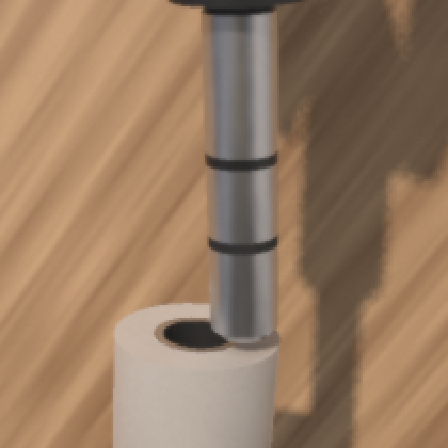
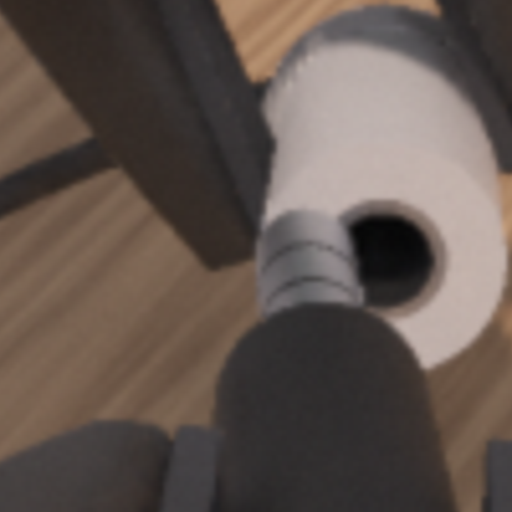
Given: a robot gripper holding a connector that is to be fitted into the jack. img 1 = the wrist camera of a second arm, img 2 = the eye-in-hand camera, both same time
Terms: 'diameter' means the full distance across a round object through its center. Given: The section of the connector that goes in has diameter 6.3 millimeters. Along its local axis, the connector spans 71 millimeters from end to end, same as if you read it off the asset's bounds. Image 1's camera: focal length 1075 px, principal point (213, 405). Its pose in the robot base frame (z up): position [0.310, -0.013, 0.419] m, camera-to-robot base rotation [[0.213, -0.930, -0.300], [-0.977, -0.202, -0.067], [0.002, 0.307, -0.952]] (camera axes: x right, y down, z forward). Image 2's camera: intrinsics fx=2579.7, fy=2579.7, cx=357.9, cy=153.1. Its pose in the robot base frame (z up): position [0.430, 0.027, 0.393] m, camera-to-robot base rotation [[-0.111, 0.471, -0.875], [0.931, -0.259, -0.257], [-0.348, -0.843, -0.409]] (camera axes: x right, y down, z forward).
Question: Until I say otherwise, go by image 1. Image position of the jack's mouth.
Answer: (197, 334)

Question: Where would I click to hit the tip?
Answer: (244, 333)

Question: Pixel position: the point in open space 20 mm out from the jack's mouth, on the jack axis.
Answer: (207, 128)

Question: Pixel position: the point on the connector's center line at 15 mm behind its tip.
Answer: (241, 178)

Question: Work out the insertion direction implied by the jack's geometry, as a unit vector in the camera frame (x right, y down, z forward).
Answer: [-0.05, 0.89, 0.46]

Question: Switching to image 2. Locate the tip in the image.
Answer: (303, 251)

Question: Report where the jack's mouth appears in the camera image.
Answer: (383, 260)

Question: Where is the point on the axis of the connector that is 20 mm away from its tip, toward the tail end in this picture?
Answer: (314, 346)

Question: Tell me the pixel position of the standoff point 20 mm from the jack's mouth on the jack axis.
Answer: (380, 370)

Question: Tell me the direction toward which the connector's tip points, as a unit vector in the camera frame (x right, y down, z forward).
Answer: [-0.05, -0.24, 0.97]

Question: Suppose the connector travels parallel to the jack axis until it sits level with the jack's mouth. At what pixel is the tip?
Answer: (304, 244)

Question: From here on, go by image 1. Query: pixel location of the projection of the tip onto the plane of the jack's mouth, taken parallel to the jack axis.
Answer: (243, 348)

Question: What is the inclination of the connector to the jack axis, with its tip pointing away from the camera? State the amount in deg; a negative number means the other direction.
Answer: 1

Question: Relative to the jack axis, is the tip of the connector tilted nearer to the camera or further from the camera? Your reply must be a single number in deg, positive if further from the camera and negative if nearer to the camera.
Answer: 1

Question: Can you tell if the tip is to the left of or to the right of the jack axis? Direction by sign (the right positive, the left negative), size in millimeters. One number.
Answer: 4.5

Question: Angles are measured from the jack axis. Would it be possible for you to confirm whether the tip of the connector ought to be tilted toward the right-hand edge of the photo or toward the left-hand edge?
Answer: It ought to be tilted toward the left-hand edge.

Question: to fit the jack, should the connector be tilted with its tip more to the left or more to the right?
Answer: left

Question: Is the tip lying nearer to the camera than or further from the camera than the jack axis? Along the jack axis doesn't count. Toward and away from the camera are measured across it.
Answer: nearer

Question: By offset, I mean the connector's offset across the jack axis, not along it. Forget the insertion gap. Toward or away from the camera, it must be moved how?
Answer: Away from the camera

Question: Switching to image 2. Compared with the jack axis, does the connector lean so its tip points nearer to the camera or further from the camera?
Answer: further

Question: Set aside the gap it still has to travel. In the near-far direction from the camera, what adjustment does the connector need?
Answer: Move it farther from the camera.

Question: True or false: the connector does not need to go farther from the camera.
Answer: False
